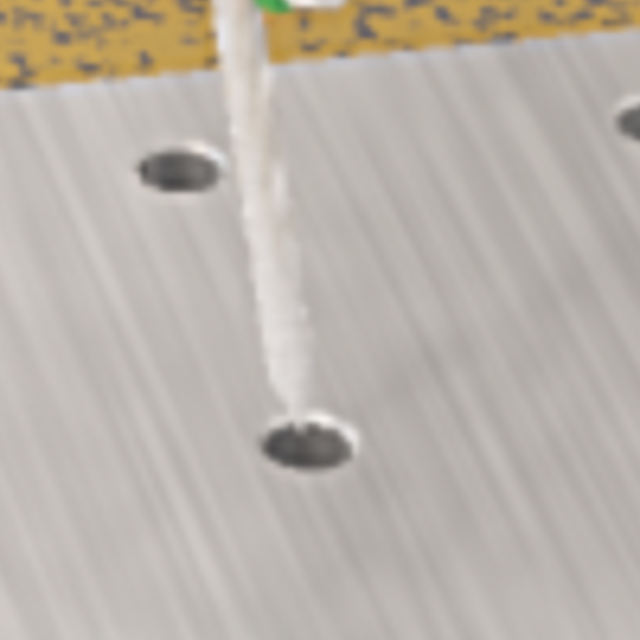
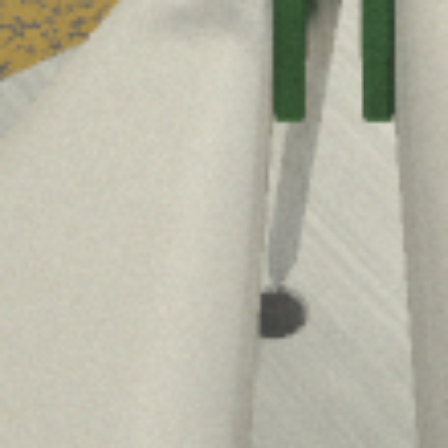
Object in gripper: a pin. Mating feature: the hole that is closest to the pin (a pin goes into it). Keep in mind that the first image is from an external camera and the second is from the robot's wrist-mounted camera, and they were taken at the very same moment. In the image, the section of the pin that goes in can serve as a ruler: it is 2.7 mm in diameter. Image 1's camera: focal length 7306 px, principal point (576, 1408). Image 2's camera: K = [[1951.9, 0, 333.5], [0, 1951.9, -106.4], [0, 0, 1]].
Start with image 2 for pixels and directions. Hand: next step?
Swing the pin's upper end 8° left and 5° to the near side, pivoting on its tip. Move the pin 1.1 mm to the near side. Then guide it straight in.
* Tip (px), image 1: (300, 431)
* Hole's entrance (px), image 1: (308, 441)
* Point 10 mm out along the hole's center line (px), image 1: (314, 298)
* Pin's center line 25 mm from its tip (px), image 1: (246, 73)
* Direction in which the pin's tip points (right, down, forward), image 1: [0.10, 0.73, 0.68]
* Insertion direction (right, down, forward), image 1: [-0.06, 0.75, 0.66]
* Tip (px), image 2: (275, 291)
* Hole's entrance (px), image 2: (274, 311)
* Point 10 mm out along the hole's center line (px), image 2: (272, 235)
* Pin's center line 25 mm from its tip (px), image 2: (312, 71)
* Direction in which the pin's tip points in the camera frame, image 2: [-0.14, 0.83, 0.54]
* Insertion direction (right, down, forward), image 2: [0.00, 0.79, 0.62]
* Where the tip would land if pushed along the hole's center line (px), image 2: (275, 301)
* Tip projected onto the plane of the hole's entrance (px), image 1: (299, 450)
